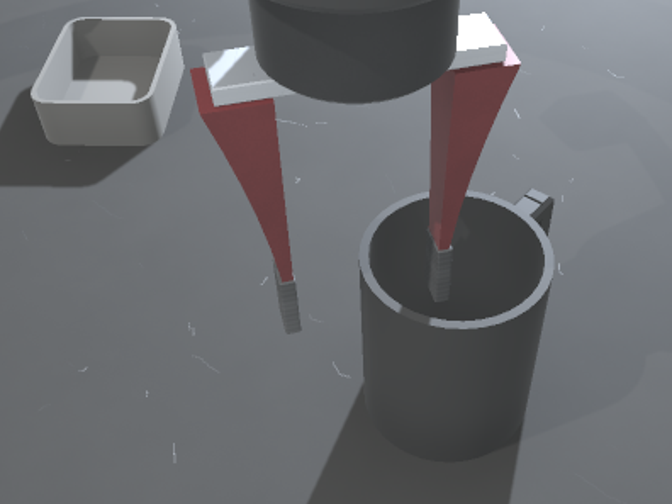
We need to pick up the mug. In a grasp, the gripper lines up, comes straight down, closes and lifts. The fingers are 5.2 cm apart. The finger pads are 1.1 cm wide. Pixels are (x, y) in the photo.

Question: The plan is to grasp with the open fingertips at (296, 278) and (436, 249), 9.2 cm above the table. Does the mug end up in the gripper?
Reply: No
